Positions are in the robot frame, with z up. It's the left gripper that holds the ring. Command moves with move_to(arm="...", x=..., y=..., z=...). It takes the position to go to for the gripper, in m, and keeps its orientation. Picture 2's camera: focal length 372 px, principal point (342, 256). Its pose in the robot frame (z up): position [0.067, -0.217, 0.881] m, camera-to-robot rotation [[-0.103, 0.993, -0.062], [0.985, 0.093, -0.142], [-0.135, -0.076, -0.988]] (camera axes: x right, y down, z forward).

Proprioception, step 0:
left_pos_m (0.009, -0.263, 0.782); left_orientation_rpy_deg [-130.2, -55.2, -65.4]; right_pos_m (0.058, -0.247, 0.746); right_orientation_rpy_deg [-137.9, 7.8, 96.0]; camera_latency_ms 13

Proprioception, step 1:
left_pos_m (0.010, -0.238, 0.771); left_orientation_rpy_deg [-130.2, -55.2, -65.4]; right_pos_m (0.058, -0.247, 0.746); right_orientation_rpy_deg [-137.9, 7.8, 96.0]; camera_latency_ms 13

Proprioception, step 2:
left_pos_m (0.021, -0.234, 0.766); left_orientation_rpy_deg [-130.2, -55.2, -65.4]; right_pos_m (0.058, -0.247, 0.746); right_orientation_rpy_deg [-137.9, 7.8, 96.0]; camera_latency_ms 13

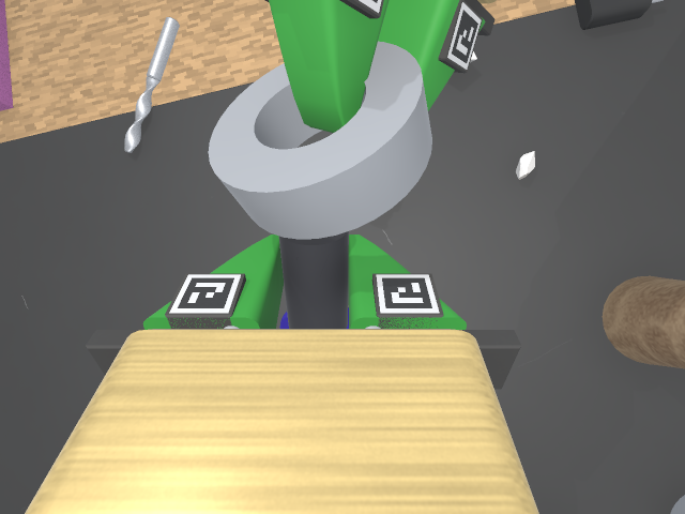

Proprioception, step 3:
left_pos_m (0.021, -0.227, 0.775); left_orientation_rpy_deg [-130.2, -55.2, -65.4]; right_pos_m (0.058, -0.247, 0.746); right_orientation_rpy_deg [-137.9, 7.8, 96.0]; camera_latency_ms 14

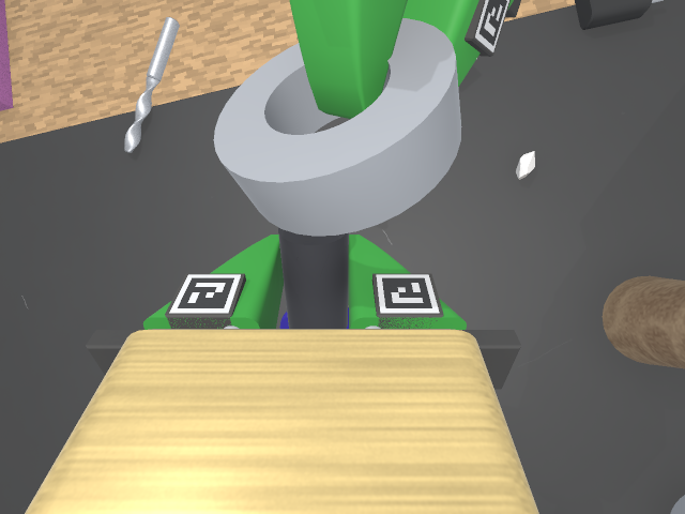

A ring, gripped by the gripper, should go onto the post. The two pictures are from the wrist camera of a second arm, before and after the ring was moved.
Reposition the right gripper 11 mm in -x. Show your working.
Now at (0.058, -0.247, 0.746)
Move by (-0.011, 0.000, 0.000)
x: 0.058 - 0.011 = 0.047
y: -0.247 + 0.000 = -0.247
z: 0.746 + 0.000 = 0.746
=> move_to(arm="right", x=0.047, y=-0.247, z=0.746)
